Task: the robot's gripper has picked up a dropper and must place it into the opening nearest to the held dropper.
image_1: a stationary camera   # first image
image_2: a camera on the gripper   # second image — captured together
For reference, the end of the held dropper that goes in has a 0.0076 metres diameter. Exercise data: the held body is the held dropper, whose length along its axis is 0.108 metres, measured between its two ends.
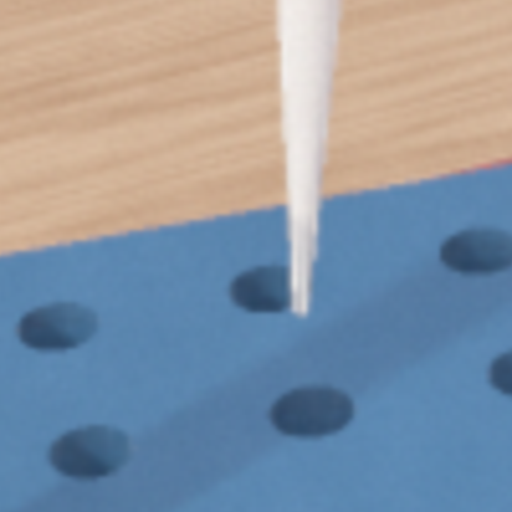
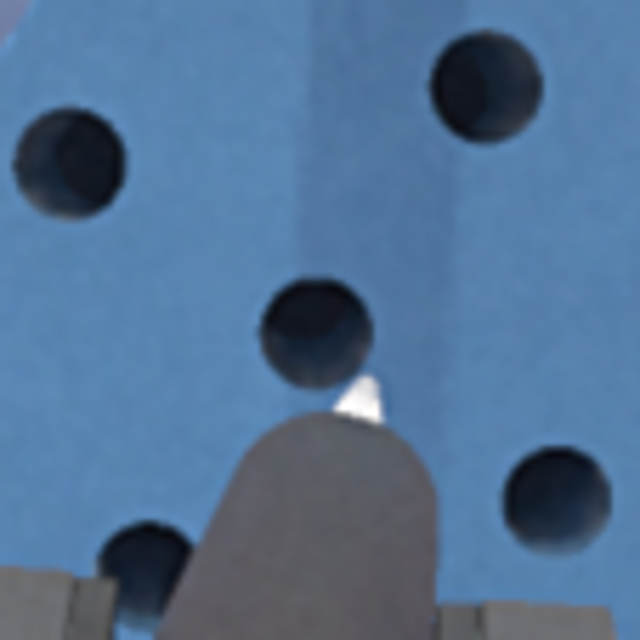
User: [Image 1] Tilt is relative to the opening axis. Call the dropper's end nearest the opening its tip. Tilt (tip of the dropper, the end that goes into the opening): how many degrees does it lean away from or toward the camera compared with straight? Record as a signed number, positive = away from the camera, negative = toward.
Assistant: 1.7°
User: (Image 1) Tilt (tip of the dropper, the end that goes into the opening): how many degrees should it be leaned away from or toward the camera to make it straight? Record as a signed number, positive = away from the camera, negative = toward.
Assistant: -1.7°
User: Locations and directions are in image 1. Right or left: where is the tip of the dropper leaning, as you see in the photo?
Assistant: left
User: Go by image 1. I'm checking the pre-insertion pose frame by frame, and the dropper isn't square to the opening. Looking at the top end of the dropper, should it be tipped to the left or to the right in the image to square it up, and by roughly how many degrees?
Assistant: To the left, about 5.9°
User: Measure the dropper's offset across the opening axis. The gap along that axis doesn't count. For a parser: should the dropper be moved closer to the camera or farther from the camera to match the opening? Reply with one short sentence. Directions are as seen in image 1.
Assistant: It should be moved closer to the camera.
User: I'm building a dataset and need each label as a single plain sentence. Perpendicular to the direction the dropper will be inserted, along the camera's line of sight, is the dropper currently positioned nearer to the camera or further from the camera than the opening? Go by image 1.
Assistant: It is positioned further from the camera.
